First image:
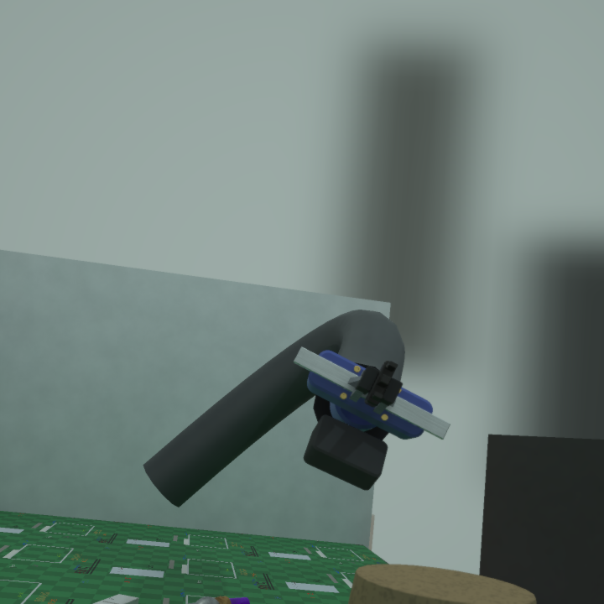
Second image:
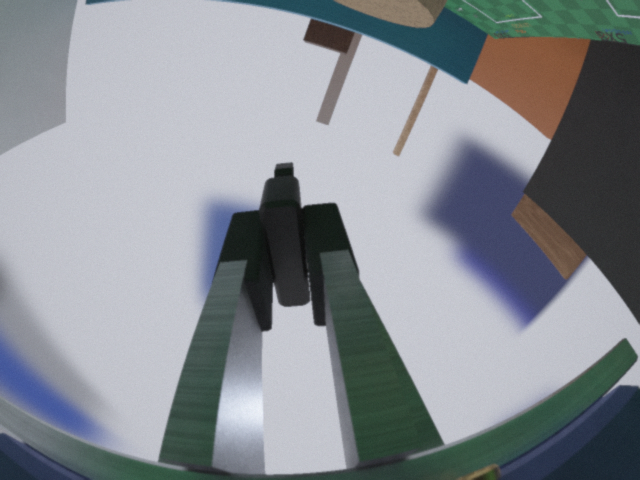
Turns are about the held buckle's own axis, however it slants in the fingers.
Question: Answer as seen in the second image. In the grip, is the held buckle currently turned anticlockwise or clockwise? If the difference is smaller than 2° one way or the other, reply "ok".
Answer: ok
